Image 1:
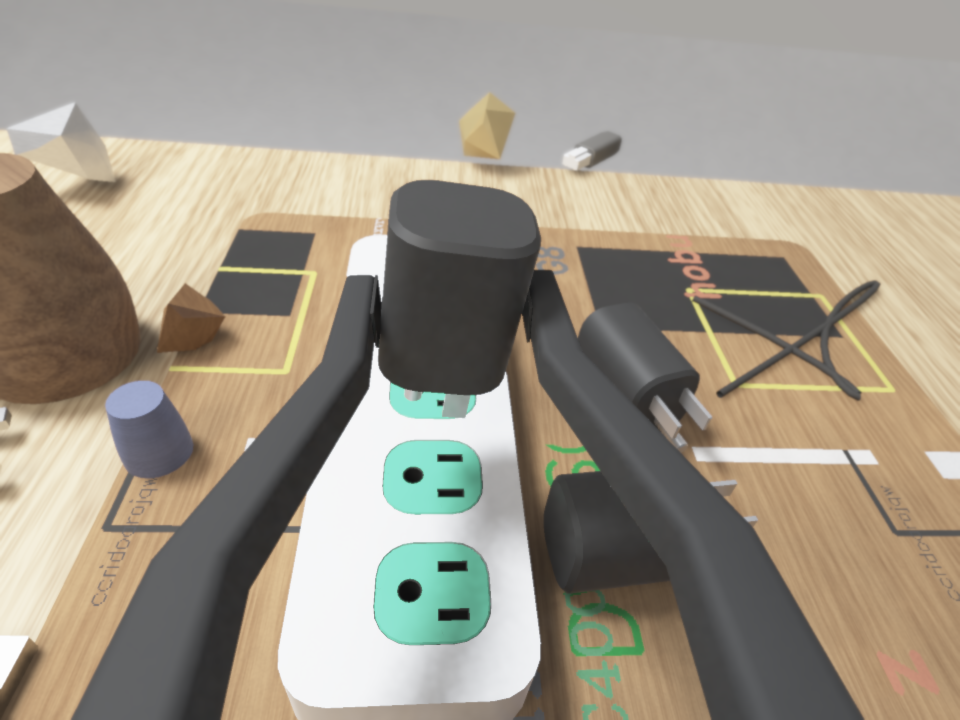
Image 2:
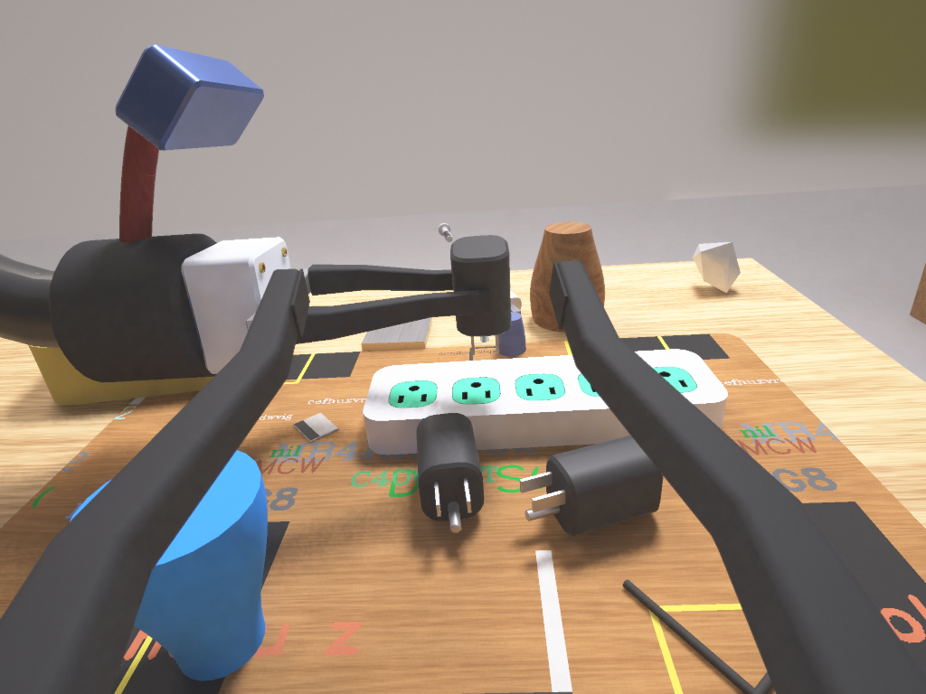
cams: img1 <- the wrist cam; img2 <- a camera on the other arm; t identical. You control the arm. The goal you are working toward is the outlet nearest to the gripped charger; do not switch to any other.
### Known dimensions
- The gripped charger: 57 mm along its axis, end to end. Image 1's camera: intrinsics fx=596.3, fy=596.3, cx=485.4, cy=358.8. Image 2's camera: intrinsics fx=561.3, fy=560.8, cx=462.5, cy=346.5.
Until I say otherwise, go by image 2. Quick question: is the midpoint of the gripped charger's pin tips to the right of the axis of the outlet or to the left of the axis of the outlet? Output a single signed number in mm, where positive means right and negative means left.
6.4

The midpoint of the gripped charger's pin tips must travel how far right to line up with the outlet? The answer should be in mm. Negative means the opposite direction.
-6.4

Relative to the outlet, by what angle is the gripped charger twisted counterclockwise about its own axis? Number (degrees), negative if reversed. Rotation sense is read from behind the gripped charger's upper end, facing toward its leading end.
0.0

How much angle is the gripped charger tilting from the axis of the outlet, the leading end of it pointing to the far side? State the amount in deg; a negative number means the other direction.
5.1

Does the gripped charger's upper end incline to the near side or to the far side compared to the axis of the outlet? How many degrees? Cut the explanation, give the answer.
near side, 5.1°

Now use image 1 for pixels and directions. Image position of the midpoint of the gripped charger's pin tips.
(434, 397)

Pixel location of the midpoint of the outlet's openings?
(433, 475)

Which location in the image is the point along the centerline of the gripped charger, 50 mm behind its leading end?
(461, 241)

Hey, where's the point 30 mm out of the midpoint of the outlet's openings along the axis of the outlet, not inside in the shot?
(436, 406)

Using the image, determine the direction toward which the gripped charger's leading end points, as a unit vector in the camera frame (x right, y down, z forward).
[-0.18, 0.73, 0.67]

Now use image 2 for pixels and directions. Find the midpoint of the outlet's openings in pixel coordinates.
(476, 390)

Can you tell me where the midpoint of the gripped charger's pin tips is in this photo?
(485, 346)

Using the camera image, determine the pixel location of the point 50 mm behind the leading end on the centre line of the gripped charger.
(480, 260)

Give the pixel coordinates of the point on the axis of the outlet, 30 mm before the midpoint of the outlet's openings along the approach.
(472, 341)

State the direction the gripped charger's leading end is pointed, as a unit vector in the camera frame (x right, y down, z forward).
[0.07, 0.85, 0.52]

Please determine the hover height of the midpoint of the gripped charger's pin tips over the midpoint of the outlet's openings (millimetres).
26.5 mm

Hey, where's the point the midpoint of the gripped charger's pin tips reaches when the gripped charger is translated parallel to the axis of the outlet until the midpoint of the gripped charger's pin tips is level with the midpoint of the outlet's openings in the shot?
(487, 389)

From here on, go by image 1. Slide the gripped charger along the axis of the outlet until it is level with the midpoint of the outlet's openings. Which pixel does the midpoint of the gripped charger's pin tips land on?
(431, 457)
